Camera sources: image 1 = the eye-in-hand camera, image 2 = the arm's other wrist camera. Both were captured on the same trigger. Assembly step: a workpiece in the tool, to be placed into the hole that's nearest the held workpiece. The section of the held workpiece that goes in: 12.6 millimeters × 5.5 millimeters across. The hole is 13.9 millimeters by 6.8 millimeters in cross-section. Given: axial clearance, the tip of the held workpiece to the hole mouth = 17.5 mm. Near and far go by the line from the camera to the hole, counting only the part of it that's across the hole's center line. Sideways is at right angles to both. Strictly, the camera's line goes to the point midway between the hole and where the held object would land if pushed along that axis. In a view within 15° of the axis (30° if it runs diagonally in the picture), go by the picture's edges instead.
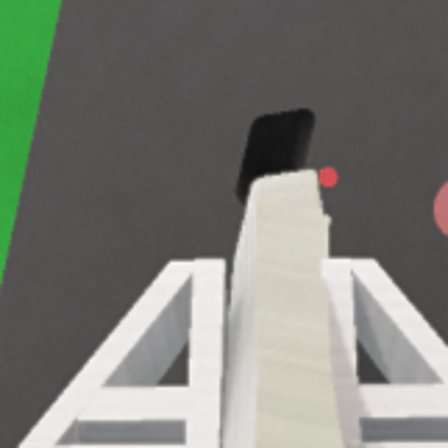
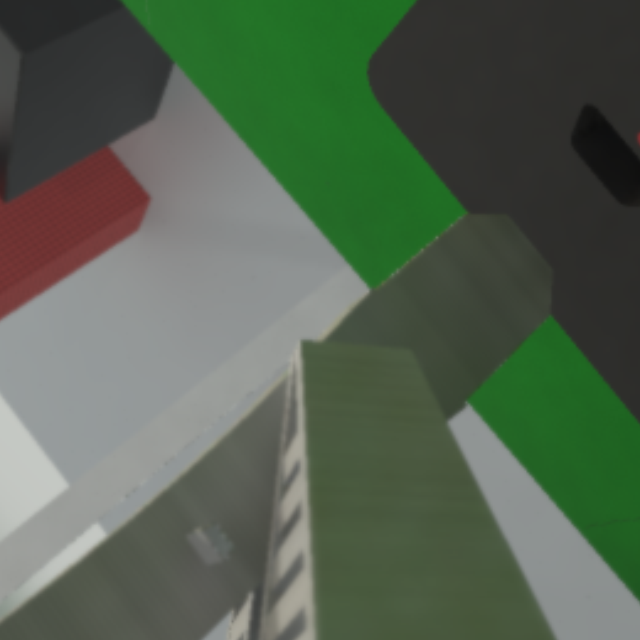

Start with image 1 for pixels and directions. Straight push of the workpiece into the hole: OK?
Yes. It's lined up and straight, so guide it straight in.

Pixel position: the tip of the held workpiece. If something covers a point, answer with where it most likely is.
(272,214)

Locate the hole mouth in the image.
(273,164)

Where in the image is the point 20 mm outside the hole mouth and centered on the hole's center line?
(273,222)

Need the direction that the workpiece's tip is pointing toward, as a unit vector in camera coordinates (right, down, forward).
[-0.02, -0.14, 0.99]

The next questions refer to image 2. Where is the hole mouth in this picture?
(613,162)

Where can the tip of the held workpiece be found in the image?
(521,247)

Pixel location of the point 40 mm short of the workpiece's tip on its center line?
(223,522)

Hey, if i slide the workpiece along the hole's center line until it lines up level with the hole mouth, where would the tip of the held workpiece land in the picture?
(613,163)

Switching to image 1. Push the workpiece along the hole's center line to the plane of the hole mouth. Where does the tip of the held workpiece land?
(272,165)
